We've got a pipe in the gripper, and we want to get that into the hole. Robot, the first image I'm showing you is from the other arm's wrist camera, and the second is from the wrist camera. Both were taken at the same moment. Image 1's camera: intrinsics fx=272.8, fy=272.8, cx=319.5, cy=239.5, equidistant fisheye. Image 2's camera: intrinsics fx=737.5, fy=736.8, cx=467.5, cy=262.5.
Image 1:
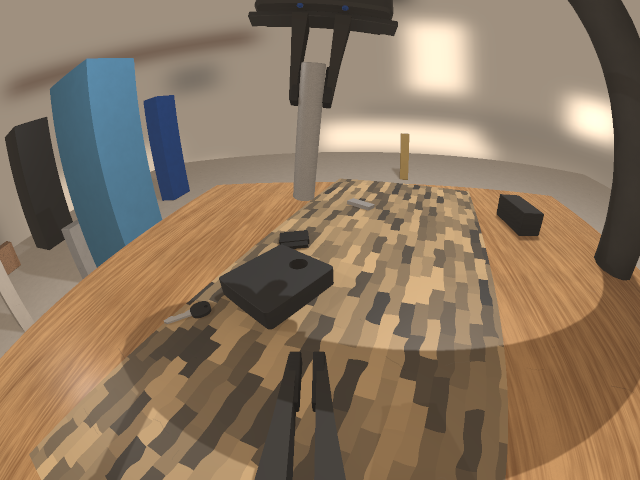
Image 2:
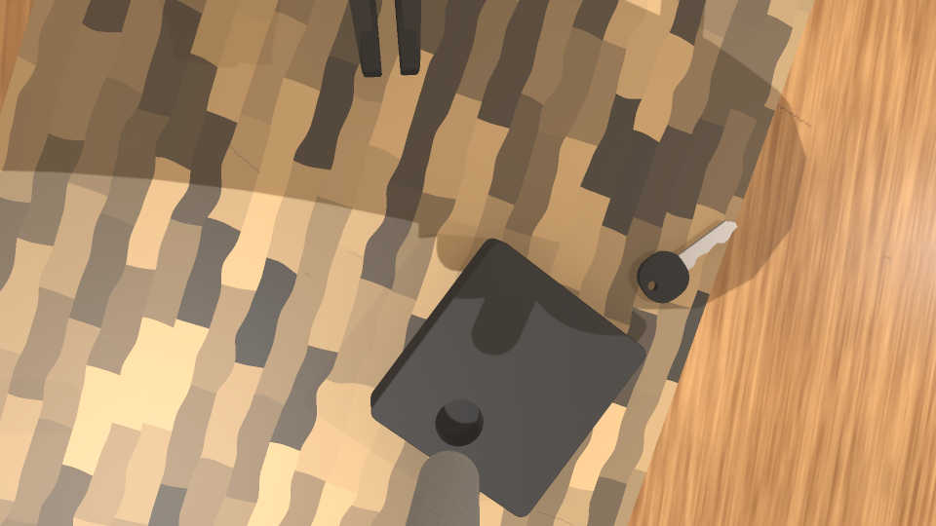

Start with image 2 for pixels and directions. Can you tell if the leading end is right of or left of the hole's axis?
Left

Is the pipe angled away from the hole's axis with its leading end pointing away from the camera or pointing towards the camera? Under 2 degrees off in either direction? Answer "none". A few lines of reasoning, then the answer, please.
Leading end at [448, 481]
20 mm back along its center line: [445, 506]
If it were straight, that would be at [457, 512]
The difference has a component of 9.9 px towards the camera
At about 3.8 px/mm, that's 9.9 / 3.8 = 2.6 mm
Its back end leans asin(2.6 / 20) = 7° that way, so its leading end points away from the camera
Answer: Away

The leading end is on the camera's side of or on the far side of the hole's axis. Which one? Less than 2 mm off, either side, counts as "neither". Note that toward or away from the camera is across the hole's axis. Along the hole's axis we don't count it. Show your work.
Image 2: leading end at [448, 481], hole at [459, 422]
Image 1: leading end at [303, 196], hole at [298, 263]
Let g be the gap along the axis, d the offset away from image 2's camera, and s the offset to the right in image 2
s ≈ -9.1 mm
In image 2 it looks 13.4 mm out along the axis: 0.33 g + 0.94 d + 0.05 s = 13.4
In image 1 it looks 52.2 mm out along the axis: 0.84 g + 0.53 d - 0.06 s = 52.2
Solving: g = 67.0 mm, d = -8.8 mm
Answer: Camera's side

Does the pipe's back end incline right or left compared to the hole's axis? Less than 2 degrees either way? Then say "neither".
Left
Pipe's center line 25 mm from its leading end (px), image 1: [305, 166]
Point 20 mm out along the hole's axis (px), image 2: [466, 441]
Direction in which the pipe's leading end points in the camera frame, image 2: [0.01, -0.01, 1.00]
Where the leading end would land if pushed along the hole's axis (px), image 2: [428, 409]
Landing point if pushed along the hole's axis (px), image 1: [310, 267]

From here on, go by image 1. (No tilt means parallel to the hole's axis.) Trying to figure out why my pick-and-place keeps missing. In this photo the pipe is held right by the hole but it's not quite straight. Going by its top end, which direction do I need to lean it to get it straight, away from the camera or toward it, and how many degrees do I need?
Away from the camera, 7°

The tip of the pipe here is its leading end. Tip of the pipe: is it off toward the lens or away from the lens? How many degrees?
Away from the lens, 7°
